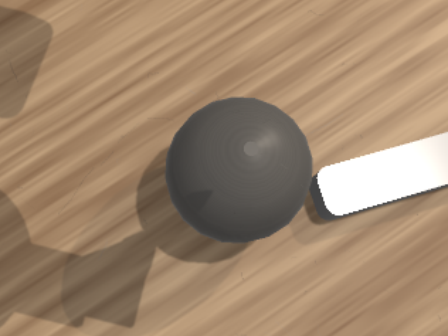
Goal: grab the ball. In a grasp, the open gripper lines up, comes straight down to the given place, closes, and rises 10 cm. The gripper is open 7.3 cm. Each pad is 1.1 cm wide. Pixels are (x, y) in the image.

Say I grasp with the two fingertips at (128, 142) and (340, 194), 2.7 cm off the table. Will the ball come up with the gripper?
Yes.
